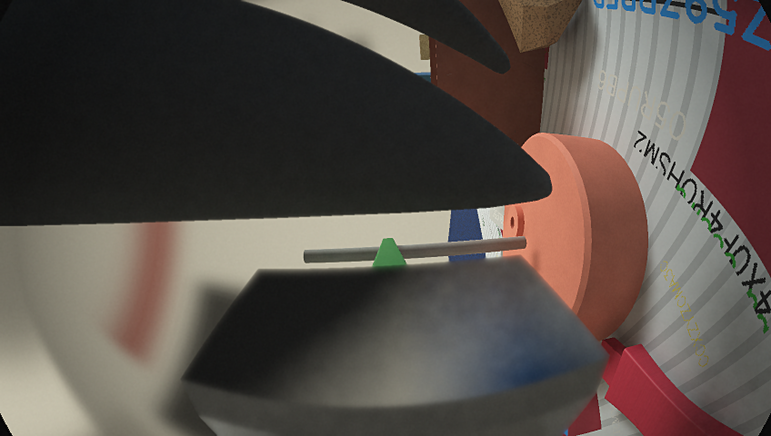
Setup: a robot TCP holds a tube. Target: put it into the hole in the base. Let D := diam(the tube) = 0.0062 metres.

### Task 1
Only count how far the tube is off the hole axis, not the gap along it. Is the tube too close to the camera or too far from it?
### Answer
Too close

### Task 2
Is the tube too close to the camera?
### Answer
Yes.

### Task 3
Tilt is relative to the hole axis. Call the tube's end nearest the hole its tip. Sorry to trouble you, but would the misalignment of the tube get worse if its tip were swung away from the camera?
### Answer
Yes

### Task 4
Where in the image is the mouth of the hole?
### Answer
(512, 222)

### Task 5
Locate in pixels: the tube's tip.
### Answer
(523, 242)

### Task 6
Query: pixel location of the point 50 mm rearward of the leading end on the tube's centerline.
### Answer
(422, 250)

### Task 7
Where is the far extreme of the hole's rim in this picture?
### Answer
(510, 223)

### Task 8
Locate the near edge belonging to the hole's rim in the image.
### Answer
(514, 222)

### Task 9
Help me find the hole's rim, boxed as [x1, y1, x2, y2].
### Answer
[510, 216, 514, 229]

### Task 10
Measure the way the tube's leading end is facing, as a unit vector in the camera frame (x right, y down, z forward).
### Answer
[1.00, -0.06, -0.01]

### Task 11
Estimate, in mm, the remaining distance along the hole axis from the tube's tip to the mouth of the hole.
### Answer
2 mm

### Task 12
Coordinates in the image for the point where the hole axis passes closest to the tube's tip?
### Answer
(508, 222)

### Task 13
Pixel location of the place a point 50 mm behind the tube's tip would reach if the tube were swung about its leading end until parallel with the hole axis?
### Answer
(421, 241)

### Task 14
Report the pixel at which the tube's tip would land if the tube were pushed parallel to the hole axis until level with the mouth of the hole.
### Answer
(527, 242)
